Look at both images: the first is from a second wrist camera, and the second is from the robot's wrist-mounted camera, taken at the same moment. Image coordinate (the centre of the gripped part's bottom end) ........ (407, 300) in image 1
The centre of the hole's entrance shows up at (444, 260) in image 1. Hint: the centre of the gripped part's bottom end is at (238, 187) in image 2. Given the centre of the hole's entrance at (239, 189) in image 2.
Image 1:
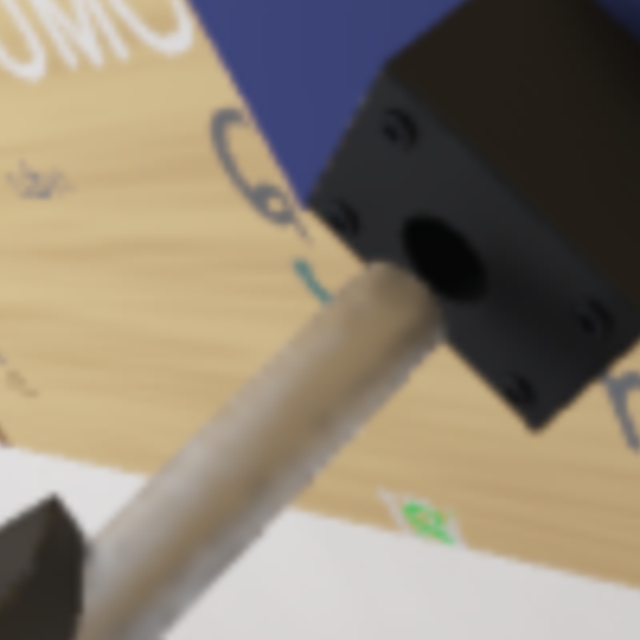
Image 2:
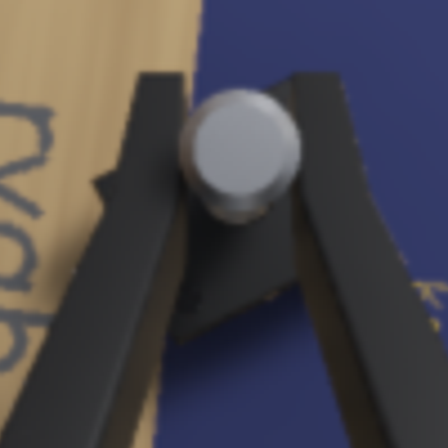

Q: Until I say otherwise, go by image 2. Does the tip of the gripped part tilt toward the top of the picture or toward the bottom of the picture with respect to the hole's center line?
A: Up
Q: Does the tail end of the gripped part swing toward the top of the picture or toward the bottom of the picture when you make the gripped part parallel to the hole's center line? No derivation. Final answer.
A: Up
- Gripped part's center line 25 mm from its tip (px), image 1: (273, 437)
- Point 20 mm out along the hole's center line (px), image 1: (332, 362)
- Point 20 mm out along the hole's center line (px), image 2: (241, 171)
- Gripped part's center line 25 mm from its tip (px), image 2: (238, 178)
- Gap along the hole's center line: 8 mm
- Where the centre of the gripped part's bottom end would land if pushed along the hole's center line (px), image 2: (237, 193)
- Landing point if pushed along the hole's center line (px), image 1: (448, 262)
